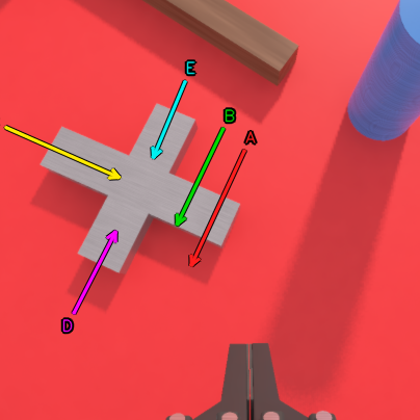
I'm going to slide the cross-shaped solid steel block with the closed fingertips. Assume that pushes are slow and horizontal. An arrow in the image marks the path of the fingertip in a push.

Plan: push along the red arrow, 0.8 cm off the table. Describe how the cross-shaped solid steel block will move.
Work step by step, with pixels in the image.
The push goes from [244, 150] to [191, 264].
In the image, it goes mostly down.
The center of mass is at [141, 187].
The push's line passes right of the center of mass.
Pushing down, right of the center of mass, turns it clockwise.
Answer: It slides, and turns clockwise by about 40° (seen from above).
